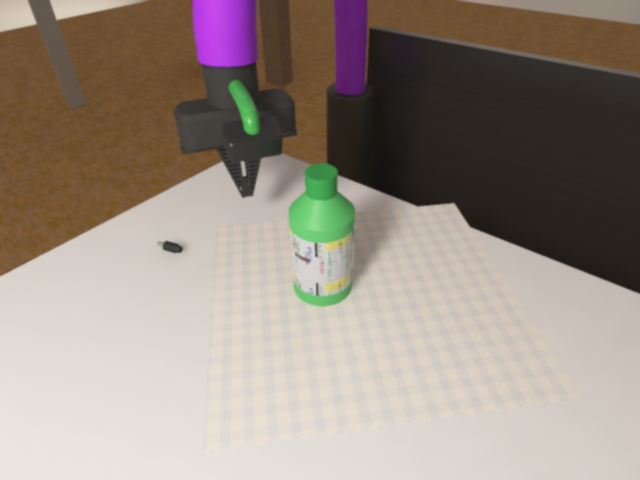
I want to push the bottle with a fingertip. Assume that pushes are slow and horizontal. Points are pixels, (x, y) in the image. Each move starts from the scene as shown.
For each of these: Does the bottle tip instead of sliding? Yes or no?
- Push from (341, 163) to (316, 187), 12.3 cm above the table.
Yes
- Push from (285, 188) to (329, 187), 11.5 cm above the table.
Yes
